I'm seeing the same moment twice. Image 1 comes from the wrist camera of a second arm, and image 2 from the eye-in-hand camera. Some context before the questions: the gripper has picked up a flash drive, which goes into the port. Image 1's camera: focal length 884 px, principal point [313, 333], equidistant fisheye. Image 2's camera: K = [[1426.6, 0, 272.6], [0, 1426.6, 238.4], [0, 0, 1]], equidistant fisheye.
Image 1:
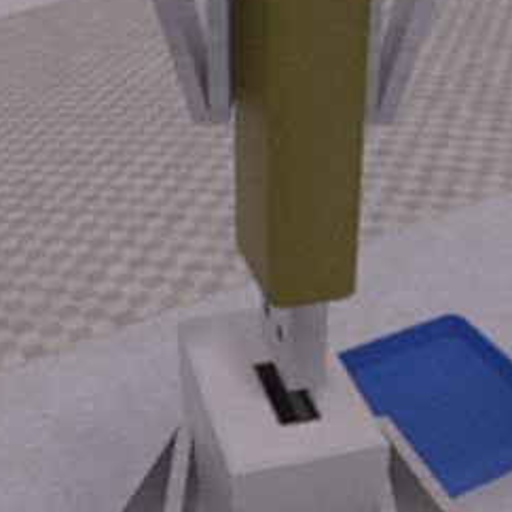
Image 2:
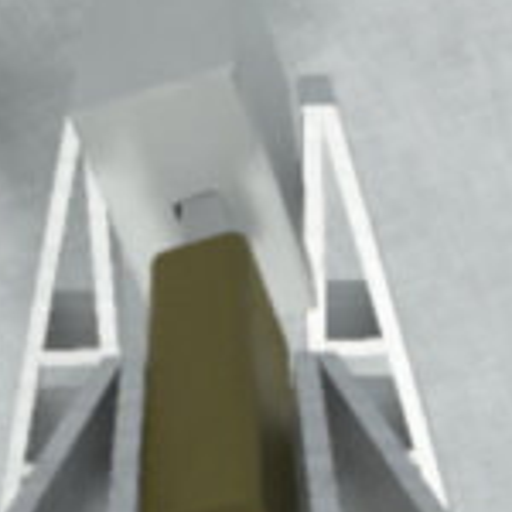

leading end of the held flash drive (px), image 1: [291, 359]
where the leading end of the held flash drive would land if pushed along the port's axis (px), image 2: [219, 229]
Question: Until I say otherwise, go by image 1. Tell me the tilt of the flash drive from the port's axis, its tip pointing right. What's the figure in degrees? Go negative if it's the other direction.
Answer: 0
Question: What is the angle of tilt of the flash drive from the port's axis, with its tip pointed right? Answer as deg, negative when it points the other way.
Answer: 0
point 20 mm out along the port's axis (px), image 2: [215, 352]
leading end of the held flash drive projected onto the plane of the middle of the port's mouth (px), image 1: [291, 380]
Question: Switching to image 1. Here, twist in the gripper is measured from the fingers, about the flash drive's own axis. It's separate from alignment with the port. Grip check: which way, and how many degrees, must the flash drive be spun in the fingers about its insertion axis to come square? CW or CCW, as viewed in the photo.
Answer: CW 17°
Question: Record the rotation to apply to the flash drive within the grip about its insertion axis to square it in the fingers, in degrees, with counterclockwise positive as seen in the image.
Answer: -17°
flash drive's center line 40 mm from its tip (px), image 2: [226, 490]
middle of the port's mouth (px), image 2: [213, 246]
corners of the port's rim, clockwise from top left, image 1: [252, 364], [290, 358], [321, 418], [280, 426]
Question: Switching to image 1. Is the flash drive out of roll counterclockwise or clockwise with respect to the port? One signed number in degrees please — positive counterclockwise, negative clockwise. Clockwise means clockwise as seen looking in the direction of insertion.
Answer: +1
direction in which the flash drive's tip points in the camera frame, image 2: [-0.05, -0.50, 0.86]
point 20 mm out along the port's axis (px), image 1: [287, 239]
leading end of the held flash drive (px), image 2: [219, 243]
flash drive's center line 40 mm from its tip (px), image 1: [297, 21]
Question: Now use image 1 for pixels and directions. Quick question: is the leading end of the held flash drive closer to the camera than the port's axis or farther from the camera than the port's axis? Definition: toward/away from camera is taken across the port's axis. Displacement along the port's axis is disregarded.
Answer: farther
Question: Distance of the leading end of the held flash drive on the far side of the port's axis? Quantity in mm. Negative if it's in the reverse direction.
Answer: +2.2
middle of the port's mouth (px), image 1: [285, 390]
